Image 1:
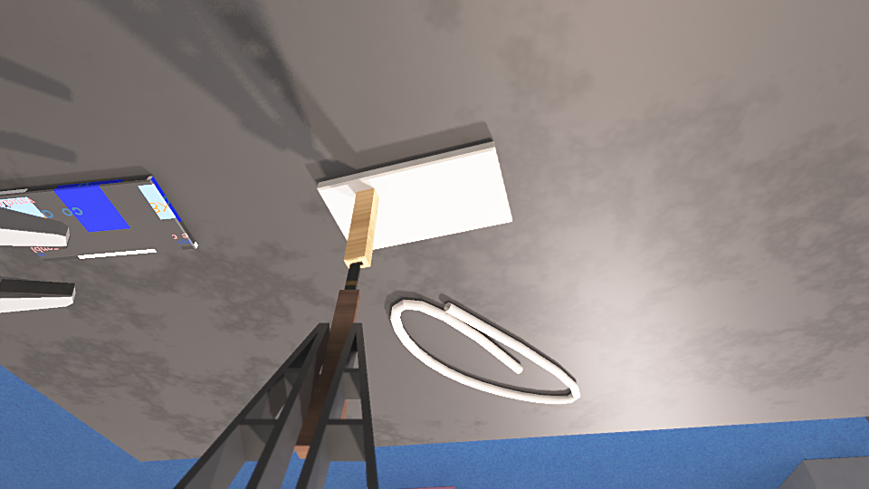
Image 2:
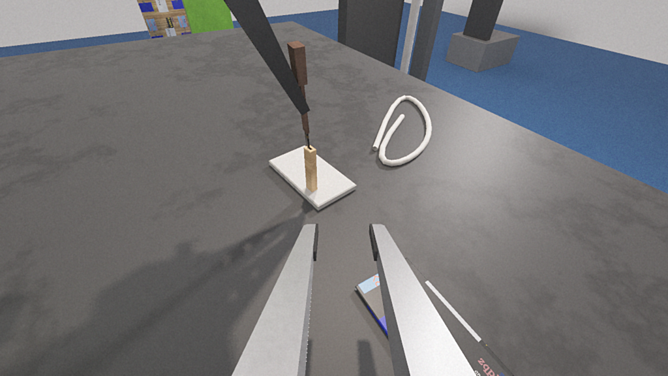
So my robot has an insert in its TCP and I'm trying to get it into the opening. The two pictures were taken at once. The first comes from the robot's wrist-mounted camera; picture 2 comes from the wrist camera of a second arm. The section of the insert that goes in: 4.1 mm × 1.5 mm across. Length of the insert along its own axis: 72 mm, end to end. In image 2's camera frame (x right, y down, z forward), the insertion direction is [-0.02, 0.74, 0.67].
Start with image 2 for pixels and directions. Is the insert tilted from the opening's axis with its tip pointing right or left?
right

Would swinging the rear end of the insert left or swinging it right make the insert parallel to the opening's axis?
right

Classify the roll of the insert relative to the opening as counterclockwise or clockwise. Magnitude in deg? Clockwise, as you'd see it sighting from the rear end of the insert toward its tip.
Hard to tell from this view: somewhere between 42.0° clockwise and 9.0° clockwise. I'd look again from closer, or from another side.

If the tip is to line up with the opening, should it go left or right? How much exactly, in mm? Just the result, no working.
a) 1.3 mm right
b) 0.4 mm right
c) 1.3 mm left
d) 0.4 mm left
a

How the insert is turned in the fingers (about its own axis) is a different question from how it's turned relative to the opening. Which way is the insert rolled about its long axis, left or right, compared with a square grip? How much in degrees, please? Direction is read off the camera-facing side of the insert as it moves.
Hard to tell from this view: probably between 11.0° left and 22.0° right. I'd look again from closer, or from another side.

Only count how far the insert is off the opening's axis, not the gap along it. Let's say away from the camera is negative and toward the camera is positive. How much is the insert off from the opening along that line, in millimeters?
+0.7 mm

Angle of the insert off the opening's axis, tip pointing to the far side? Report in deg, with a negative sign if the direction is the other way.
1.9
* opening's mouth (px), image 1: [357, 264]
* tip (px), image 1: [355, 265]
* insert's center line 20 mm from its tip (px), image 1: [347, 305]
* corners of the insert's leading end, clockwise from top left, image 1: [349, 264], [360, 263], [361, 266], [350, 267]
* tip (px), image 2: [308, 146]
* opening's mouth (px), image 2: [309, 148]
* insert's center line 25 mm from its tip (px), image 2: [304, 117]
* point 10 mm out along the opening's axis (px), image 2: [309, 137]
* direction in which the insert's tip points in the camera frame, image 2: [0.03, 0.72, 0.70]
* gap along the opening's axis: 2.0 mm
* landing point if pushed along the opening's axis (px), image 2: [308, 148]
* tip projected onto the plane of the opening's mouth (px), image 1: [355, 261]
